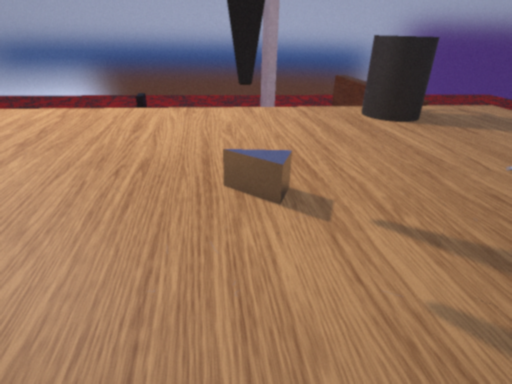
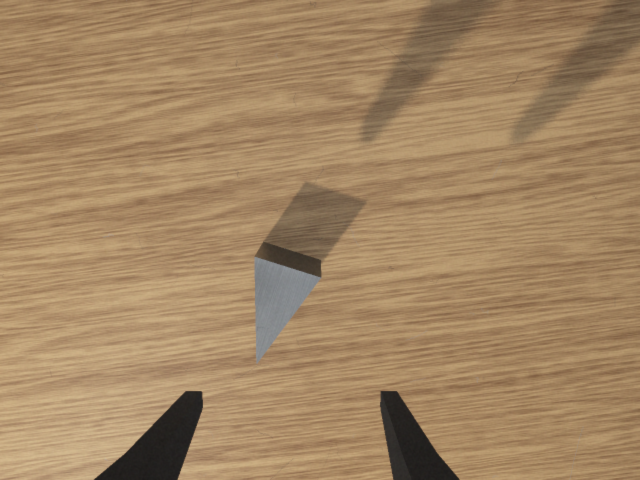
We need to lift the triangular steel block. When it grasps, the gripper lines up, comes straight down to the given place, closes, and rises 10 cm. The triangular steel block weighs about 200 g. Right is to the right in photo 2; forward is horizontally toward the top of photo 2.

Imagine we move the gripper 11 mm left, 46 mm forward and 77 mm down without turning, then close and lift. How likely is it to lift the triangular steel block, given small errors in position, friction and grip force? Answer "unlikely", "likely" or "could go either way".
unlikely
